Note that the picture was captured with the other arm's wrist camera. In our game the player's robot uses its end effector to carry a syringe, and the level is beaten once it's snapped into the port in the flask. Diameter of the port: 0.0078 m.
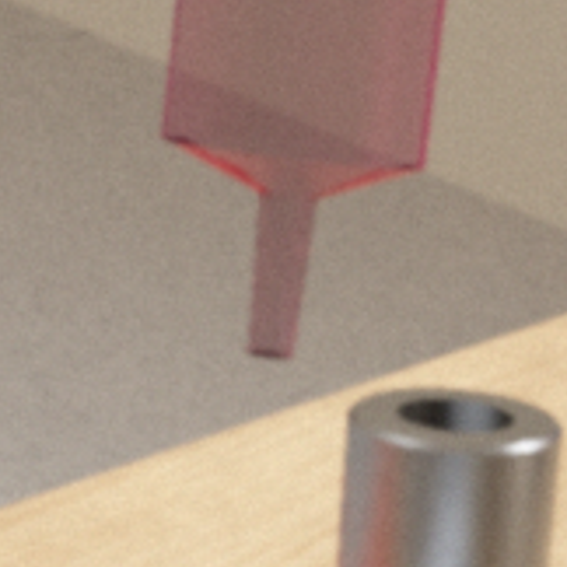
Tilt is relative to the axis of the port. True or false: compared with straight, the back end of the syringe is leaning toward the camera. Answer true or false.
false

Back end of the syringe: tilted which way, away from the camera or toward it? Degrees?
Away from the camera, 7°

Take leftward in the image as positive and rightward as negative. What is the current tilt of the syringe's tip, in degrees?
3°

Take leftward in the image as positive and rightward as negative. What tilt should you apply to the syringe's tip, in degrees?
-3°

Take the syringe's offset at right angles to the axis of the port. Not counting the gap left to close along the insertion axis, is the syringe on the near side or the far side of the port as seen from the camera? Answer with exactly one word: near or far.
far

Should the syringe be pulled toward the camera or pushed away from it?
pulled
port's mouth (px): [455, 415]
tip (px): [269, 354]
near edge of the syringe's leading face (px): [268, 358]
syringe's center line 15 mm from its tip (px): [294, 141]
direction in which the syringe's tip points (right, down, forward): [-0.12, 0.99, 0.11]
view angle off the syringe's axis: 82°

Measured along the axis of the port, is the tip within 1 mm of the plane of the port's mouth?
yes
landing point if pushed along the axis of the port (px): [269, 359]
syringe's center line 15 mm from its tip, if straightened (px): [283, 143]
